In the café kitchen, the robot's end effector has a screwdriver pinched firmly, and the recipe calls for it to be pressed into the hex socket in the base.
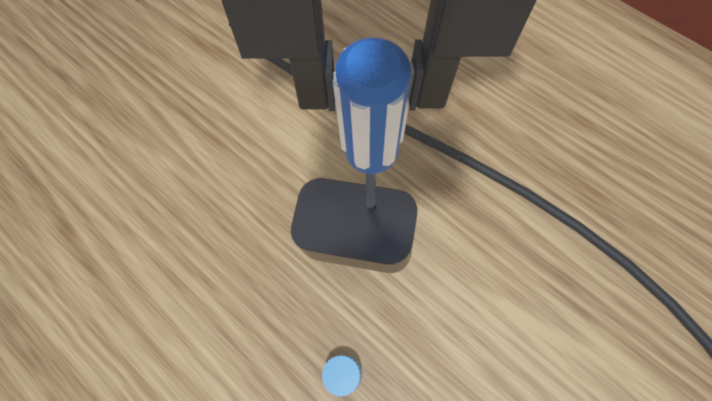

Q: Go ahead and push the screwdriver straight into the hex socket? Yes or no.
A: No. Swing the screwdriver's top 3° to the left, pivoting on its leading end. Turn it 12° clockwise, as seen from its top. Shift the screwdriver 0.7 mm to the right. Then guide it straight in.

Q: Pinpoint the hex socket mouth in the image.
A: [372, 207]

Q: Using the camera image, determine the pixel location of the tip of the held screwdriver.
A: [370, 204]

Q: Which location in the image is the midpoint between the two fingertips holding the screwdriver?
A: [371, 96]

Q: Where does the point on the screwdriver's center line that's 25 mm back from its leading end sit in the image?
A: [370, 189]

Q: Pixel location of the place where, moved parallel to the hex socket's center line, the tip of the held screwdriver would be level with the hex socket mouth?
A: [371, 207]

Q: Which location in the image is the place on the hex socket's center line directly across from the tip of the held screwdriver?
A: [371, 204]
